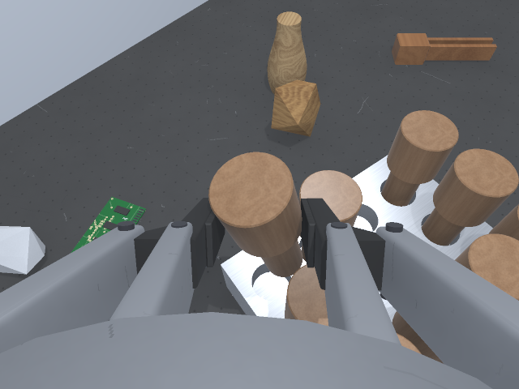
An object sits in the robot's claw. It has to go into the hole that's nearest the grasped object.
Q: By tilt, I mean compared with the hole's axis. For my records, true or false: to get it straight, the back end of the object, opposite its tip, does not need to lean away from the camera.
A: False
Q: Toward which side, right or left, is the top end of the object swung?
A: left
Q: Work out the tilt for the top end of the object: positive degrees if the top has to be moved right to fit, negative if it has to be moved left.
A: +11°
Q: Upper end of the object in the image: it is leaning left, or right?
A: left
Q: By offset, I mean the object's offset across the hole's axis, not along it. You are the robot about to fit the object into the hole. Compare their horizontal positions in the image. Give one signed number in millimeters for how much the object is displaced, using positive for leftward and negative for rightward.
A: -6 mm
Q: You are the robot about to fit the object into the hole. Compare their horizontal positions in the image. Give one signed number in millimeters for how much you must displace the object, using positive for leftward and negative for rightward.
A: +6 mm
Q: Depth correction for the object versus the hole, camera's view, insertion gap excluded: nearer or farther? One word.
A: nearer
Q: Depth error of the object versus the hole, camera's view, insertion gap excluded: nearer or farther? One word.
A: farther
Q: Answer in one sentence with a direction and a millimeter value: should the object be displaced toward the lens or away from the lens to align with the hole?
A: It should be displaced 1 mm toward the lens.
